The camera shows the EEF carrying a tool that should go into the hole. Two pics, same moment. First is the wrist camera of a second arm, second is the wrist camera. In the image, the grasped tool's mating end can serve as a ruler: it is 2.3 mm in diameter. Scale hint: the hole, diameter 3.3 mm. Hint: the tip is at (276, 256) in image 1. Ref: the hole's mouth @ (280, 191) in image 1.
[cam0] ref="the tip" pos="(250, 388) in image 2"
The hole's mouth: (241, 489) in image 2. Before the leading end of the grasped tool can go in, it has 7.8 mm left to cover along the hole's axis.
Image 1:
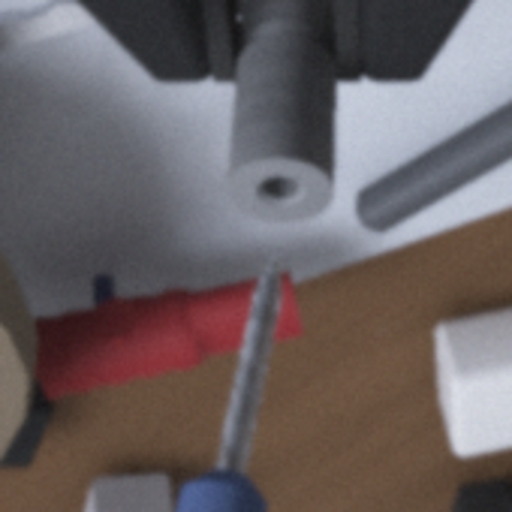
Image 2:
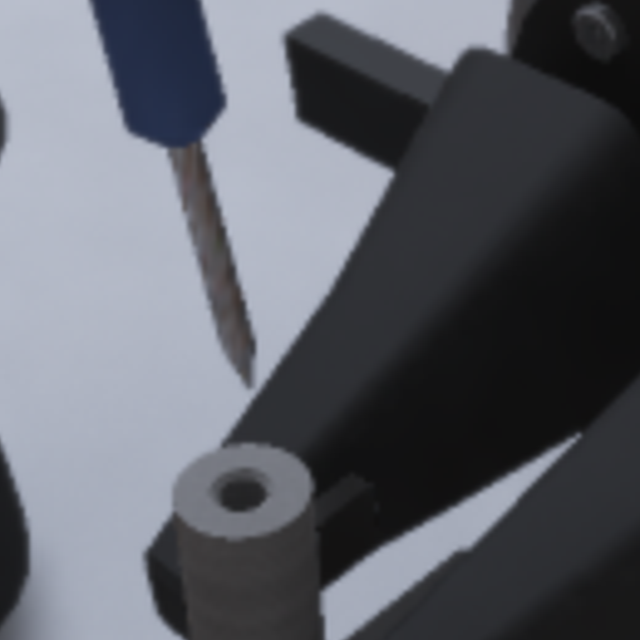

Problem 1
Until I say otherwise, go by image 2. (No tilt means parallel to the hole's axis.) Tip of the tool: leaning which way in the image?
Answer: Right

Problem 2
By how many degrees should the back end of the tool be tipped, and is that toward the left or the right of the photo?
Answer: 8°, toward the right.

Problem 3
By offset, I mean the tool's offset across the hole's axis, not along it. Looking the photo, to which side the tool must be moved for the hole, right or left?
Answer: Left

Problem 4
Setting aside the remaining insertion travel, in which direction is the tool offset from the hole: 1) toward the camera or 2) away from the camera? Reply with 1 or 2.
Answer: 2

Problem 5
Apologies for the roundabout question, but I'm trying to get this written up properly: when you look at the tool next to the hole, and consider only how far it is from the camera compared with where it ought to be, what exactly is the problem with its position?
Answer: It's too far from the camera

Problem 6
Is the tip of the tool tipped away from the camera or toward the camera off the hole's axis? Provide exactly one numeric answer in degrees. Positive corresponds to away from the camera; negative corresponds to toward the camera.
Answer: -4

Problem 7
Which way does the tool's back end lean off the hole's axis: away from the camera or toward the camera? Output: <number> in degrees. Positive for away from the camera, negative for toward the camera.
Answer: +4
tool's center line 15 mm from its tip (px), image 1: (240, 424)
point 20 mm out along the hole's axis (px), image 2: (214, 243)
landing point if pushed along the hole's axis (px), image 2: (259, 480)
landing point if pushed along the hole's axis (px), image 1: (280, 181)

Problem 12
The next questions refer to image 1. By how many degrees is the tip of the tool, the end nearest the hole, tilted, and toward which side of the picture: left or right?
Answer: 8° to the right

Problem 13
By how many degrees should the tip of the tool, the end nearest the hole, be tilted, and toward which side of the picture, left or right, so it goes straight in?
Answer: 8° to the left
